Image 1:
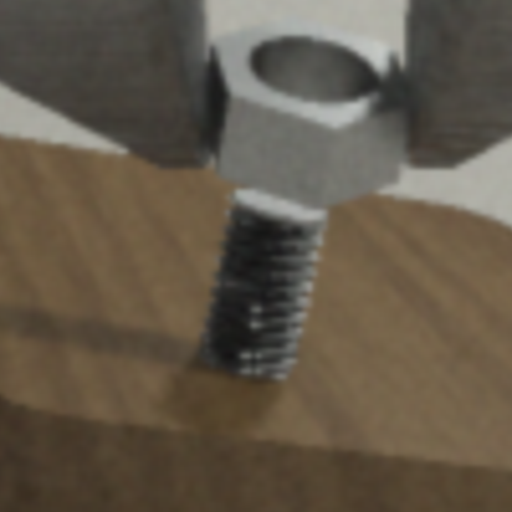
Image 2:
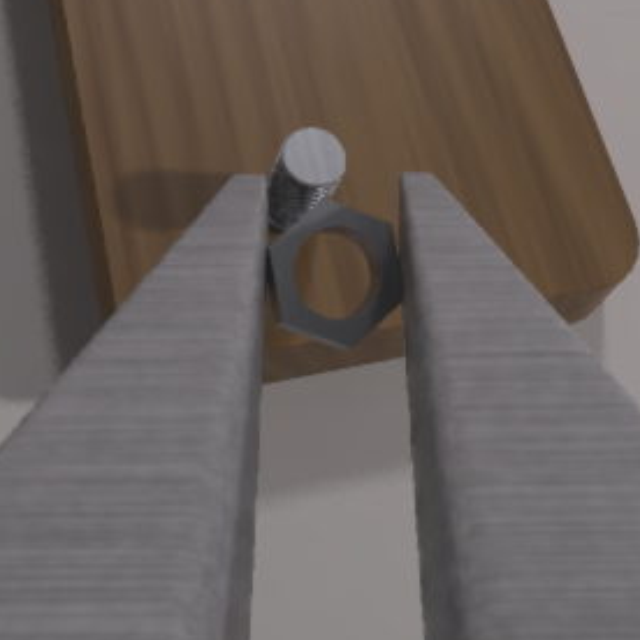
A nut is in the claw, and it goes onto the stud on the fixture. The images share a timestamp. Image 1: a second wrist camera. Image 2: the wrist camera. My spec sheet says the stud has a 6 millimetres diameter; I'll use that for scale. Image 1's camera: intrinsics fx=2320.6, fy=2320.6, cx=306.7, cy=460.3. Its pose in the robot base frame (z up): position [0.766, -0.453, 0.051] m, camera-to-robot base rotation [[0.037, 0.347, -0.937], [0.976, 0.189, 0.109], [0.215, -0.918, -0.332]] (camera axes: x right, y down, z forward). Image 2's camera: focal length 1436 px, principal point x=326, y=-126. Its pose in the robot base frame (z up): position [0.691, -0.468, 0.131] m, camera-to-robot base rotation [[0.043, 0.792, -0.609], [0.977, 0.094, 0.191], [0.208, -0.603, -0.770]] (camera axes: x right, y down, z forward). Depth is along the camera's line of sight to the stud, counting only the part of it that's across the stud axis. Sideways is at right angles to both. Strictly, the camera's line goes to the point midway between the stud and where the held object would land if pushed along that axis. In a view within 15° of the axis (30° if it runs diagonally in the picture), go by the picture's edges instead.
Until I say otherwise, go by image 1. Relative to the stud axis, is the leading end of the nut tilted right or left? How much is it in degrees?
2° right

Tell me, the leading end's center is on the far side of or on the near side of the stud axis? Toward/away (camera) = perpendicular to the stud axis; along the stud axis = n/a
near side

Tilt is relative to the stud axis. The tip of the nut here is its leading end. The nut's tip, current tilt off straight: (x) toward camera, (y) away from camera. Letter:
y

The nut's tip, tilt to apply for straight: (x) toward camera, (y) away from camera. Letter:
x
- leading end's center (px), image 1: x=297, y=155
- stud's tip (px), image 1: x=279, y=202
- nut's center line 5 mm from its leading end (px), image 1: x=313, y=71
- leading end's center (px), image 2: x=327, y=276
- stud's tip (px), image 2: x=314, y=155
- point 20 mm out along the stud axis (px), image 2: x=366, y=37
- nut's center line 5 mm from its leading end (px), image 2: x=337, y=272
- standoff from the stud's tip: 6 mm
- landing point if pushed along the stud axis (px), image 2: x=312, y=304
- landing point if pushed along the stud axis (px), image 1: x=274, y=261

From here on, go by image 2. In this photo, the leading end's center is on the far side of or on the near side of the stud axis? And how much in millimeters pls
12 mm to the near side
